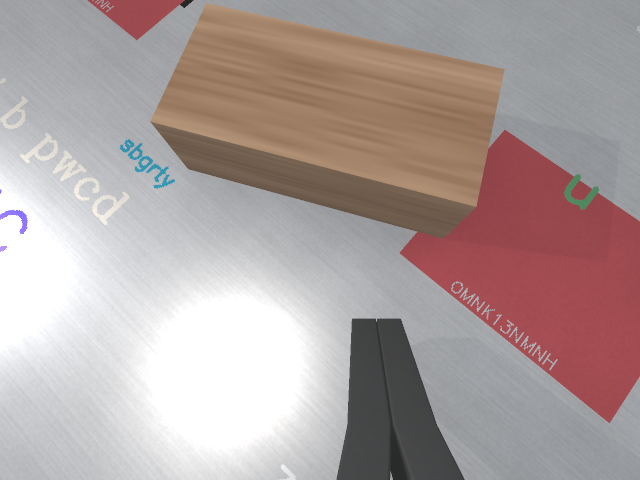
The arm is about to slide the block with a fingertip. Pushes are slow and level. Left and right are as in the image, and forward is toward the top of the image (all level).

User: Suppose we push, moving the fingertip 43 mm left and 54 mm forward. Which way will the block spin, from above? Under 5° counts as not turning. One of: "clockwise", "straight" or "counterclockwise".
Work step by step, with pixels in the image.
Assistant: The push goes from (375, 337) to (207, 130).
In the image, it goes mostly up.
The center of mass is at (328, 124). Projected to the push's height, it's at (328, 133).
The push's line passes left of the center of mass.
Pushing up, left of the center of mass, turns it clockwise.
Answer: clockwise

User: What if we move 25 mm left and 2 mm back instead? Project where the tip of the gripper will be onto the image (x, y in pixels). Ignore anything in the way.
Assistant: (264, 344)

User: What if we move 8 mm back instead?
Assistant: (376, 376)

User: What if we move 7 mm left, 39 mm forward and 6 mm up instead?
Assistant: (342, 169)
